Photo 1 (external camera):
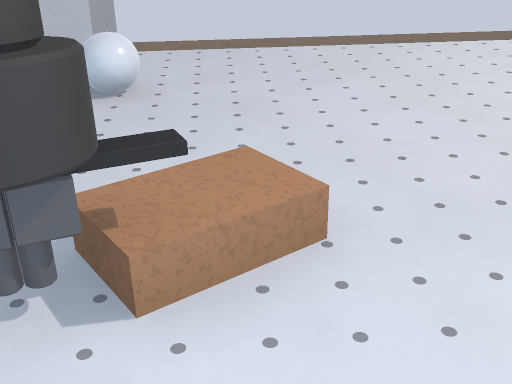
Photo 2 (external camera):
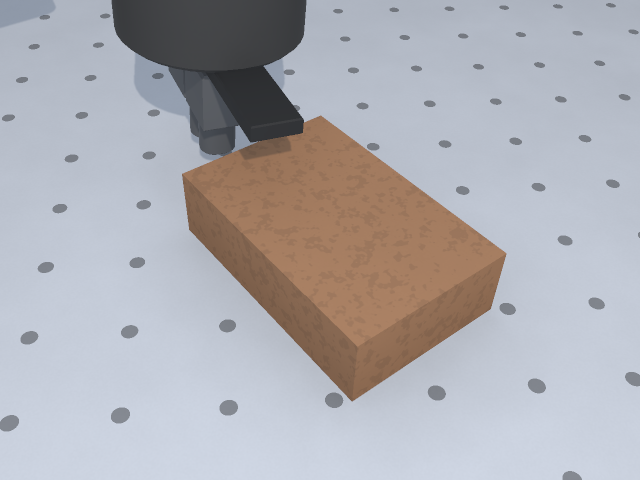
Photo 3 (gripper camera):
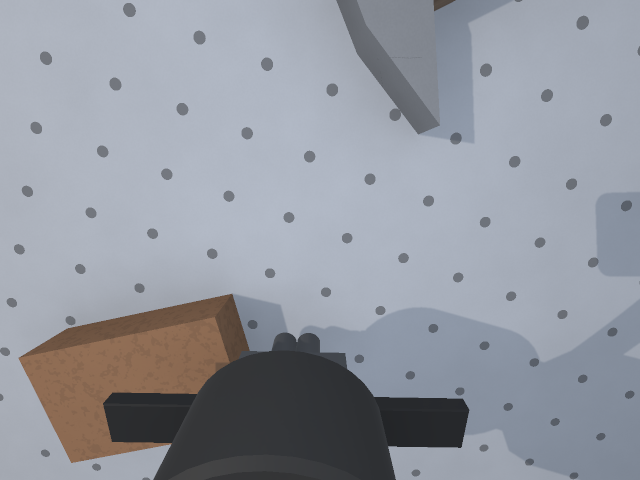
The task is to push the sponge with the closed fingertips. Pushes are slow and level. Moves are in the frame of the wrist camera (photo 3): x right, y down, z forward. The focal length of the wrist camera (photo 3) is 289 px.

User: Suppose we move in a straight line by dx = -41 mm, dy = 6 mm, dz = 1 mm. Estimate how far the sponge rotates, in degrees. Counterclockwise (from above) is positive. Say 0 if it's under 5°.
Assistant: 0

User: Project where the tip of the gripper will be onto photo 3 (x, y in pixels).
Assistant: (220, 353)
